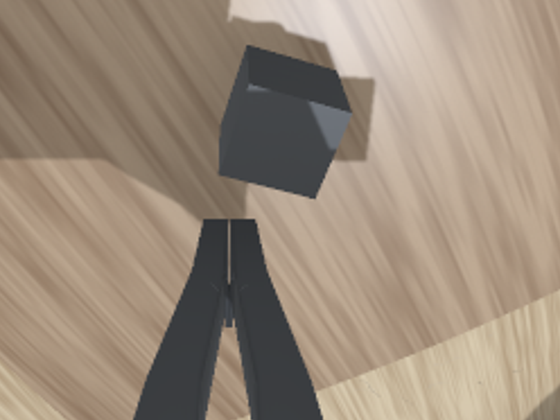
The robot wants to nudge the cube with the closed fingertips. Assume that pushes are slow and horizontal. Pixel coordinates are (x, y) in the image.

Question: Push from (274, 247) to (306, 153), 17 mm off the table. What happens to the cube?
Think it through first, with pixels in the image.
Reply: In the image, it goes mostly up.
The center of mass is at (280, 120). Projected to the push's height, it's at (282, 130).
The push's line passes right of the center of mass.
Pushing up, right of the center of mass, turns it counterclockwise.
Answer: It slides, and turns counterclockwise by about 25° (seen from above).
